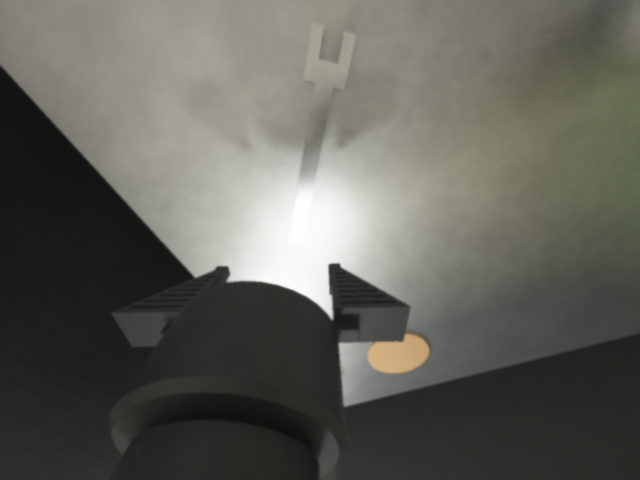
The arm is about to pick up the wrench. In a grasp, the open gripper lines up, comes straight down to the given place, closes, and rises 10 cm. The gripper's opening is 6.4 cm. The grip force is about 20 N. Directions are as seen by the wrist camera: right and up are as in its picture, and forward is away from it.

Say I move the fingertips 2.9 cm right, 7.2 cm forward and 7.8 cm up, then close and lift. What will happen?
It's held firmly, and lifts cleanly.

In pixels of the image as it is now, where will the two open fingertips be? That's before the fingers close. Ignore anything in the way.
(288, 179) and (355, 177)

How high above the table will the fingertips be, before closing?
0.5 cm

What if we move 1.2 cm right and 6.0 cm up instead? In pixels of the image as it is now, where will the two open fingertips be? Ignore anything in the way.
(248, 177) and (346, 174)

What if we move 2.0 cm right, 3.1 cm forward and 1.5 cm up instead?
(270, 245) and (352, 243)

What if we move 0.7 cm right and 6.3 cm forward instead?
(263, 261) and (332, 259)

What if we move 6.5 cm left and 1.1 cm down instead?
(130, 287) and (228, 285)

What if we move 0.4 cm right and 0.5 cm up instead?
(235, 262) and (334, 260)

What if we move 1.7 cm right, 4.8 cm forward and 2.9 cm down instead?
(271, 297) and (346, 295)

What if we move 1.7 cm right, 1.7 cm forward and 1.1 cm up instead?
(262, 251) and (351, 249)

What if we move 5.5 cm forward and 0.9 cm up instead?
(253, 251) and (325, 249)
